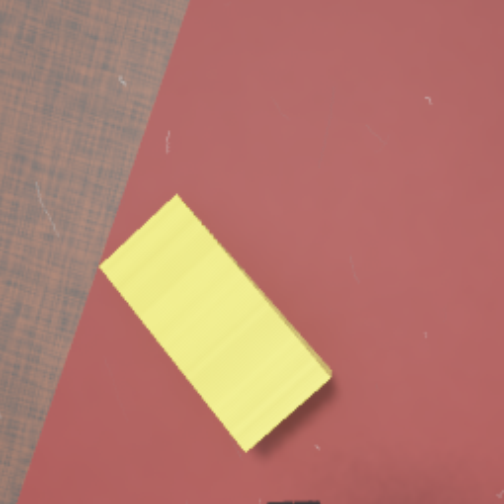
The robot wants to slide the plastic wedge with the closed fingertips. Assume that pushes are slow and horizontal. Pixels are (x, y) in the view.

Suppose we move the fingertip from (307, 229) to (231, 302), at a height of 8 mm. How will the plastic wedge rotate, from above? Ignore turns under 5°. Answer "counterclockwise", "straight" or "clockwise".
counterclockwise
